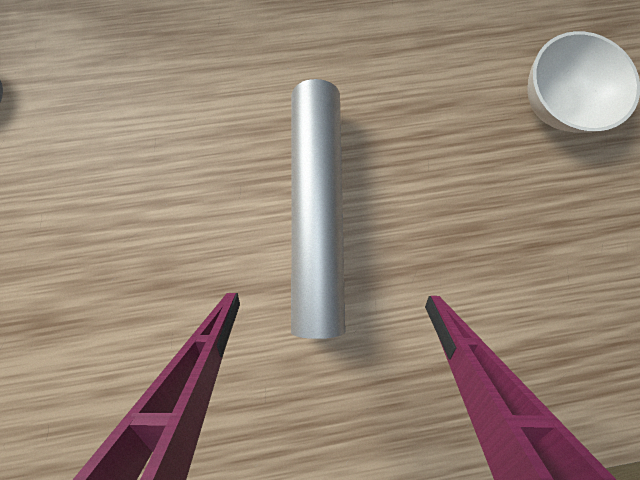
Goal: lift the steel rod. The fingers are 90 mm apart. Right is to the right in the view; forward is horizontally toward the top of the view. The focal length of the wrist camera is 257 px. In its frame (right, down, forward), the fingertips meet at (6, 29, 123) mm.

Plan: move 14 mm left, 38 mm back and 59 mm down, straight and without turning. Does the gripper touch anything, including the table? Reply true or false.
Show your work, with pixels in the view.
Path of the gripper's tip: (333, 300) to (307, 347)
Height above the table: 98 mm to 39 mm
Nothing is in the way.
Answer: false

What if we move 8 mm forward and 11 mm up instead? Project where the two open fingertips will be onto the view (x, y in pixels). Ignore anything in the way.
(232, 282) and (436, 285)

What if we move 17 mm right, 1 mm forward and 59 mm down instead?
(288, 287) and (414, 289)

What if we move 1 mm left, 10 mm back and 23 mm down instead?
(249, 311) and (408, 314)

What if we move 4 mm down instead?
(241, 297) and (423, 300)
